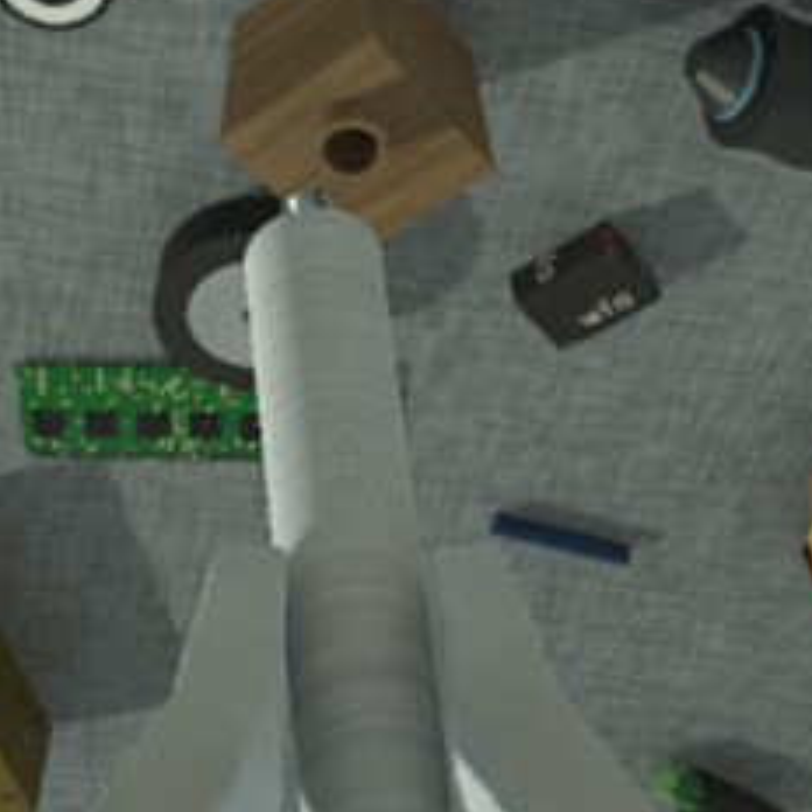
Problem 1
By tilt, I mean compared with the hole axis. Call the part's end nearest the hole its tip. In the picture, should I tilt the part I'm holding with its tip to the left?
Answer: No
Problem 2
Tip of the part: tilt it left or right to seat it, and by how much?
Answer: Right by 5°
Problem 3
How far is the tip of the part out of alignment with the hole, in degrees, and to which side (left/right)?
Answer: 5 degrees, left
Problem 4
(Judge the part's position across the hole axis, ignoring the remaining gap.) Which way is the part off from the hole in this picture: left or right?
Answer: left
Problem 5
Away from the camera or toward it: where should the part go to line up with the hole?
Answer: Toward it
